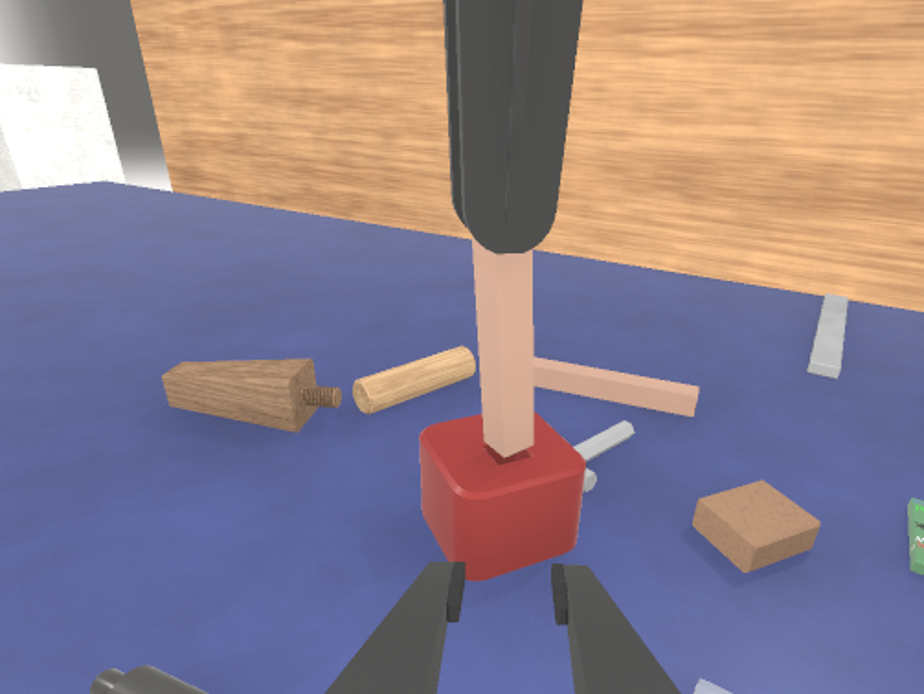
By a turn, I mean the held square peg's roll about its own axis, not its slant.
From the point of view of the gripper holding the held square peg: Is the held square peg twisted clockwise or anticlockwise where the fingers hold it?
Anticlockwise

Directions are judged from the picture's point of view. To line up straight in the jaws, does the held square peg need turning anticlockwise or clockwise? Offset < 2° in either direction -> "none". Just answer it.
Clockwise

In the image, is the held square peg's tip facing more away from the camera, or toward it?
Away

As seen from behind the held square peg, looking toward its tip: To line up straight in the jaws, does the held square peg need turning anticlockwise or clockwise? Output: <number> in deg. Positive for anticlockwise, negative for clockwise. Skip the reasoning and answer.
-21.9

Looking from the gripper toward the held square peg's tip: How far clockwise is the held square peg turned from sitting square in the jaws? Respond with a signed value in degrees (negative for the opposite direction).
-21.9
